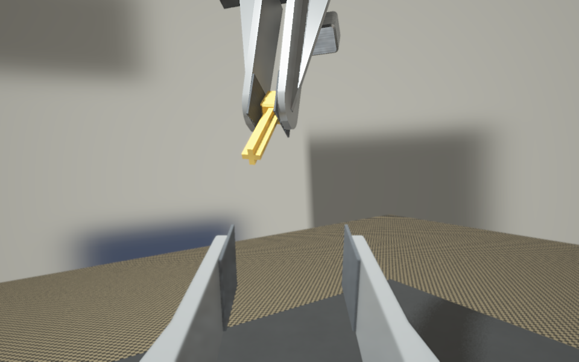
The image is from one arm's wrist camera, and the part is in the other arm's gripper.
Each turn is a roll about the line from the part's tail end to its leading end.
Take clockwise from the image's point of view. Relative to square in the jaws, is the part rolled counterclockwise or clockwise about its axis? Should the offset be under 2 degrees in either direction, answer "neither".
Clockwise
